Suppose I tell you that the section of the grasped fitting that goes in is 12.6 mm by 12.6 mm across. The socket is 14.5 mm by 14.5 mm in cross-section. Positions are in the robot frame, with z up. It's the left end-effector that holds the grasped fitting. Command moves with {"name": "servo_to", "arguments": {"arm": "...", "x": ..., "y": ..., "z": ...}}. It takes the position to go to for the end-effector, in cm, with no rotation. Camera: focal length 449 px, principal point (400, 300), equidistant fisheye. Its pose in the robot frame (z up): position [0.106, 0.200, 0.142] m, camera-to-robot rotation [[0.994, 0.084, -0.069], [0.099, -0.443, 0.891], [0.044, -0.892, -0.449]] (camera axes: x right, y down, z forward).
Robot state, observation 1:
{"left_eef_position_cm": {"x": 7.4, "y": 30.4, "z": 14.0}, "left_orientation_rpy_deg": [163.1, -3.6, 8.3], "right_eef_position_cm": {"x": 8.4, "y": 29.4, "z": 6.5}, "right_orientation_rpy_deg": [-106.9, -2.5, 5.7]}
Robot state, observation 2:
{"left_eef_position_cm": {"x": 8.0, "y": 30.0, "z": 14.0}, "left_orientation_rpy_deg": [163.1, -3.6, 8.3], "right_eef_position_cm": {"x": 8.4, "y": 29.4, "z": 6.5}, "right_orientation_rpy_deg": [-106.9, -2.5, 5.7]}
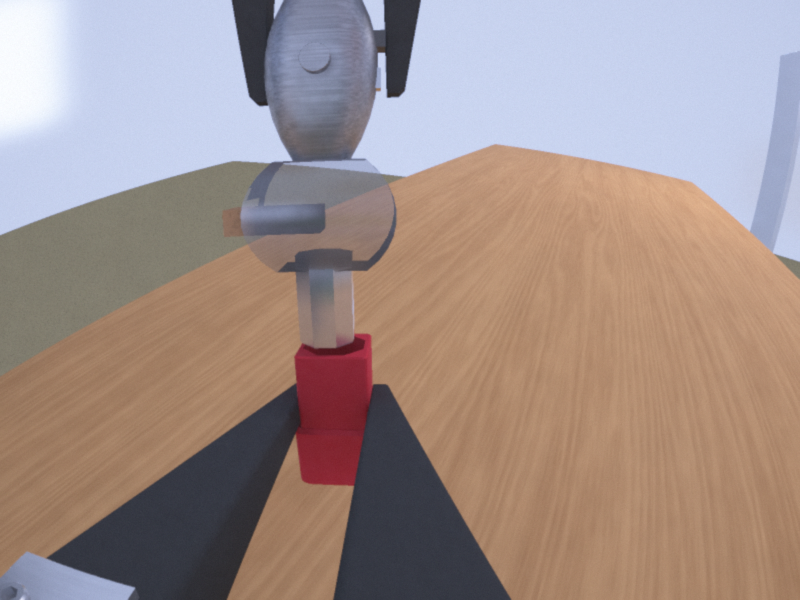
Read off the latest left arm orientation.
[163.1, -3.6, 8.3]

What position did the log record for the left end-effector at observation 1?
{"x": 7.4, "y": 30.4, "z": 14.0}

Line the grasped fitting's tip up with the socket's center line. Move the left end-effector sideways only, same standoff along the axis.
{"name": "servo_to", "arguments": {"arm": "left", "x": 8.1, "y": 30.1, "z": 14.0}}
